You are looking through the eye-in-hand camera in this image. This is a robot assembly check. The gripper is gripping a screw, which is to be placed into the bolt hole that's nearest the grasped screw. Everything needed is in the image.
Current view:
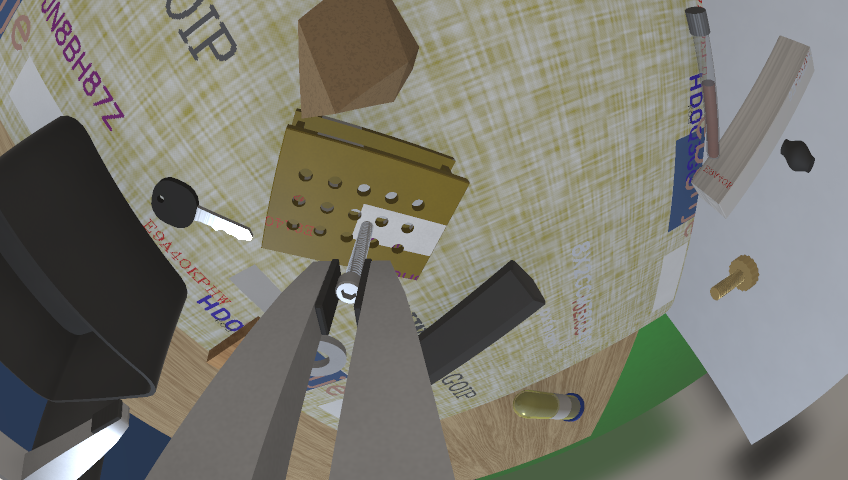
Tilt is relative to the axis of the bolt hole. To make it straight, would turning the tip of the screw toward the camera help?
Yes

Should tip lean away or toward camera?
toward

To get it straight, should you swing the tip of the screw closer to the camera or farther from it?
closer

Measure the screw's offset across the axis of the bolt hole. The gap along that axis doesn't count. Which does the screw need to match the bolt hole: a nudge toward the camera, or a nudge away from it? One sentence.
It needs a nudge away from the camera.

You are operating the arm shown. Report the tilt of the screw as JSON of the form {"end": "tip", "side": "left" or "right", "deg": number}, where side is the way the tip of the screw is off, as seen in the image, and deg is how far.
{"end": "tip", "side": "right", "deg": 9.5}

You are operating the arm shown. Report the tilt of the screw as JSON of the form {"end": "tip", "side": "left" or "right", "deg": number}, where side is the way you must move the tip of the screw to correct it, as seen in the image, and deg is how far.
{"end": "tip", "side": "left", "deg": 9.5}
